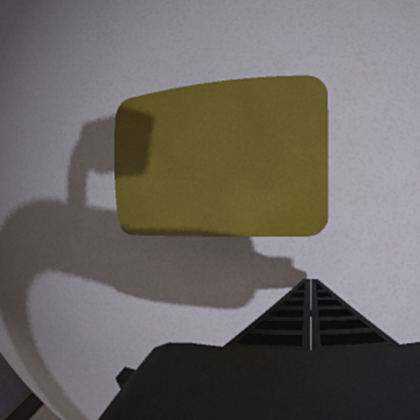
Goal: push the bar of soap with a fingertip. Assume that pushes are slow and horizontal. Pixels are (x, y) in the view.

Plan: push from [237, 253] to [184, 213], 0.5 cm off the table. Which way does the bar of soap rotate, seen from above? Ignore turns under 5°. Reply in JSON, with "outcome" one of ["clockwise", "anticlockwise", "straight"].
{"outcome": "clockwise"}
